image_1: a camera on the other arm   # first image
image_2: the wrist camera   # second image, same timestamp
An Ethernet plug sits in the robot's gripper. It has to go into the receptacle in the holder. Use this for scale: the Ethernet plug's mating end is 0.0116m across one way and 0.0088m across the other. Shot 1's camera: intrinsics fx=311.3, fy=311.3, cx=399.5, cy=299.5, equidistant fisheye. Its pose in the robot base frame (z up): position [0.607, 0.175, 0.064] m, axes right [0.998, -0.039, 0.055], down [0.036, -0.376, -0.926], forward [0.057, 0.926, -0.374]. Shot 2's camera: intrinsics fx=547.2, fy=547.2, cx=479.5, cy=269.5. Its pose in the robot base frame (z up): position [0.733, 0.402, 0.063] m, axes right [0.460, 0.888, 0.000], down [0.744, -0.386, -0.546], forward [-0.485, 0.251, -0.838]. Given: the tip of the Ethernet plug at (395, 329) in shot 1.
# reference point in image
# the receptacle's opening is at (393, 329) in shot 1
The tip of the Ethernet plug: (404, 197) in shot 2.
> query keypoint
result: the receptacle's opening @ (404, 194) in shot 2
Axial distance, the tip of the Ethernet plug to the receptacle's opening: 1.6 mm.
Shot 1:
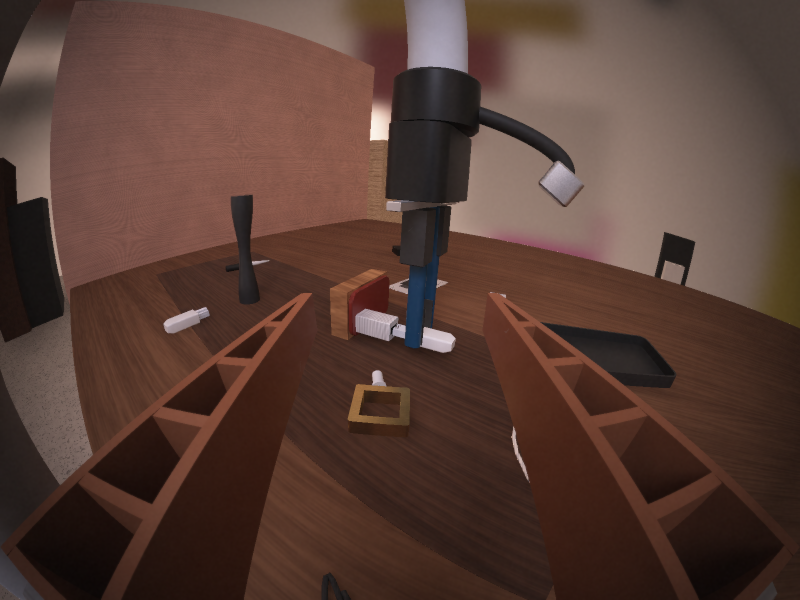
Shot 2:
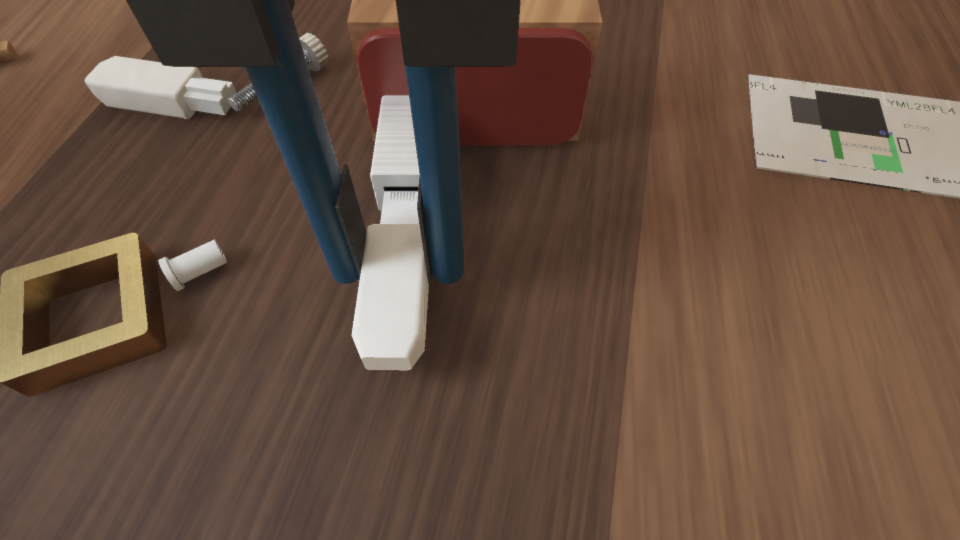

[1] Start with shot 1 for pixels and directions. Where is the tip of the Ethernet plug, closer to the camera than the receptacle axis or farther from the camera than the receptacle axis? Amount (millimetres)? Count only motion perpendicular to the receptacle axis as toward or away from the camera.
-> Farther, 0.1 mm
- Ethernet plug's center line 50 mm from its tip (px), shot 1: (446, 342)
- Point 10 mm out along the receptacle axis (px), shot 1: (403, 331)
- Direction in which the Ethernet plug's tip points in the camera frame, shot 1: [-0.90, -0.21, 0.38]
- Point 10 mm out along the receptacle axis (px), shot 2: (401, 218)
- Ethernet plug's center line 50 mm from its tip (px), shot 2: (389, 340)
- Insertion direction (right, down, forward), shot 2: [0.00, -0.84, 0.55]
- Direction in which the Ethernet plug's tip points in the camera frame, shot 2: [0.00, -0.84, 0.55]
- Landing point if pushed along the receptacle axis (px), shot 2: (404, 194)
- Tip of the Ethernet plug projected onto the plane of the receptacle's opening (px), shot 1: (393, 329)
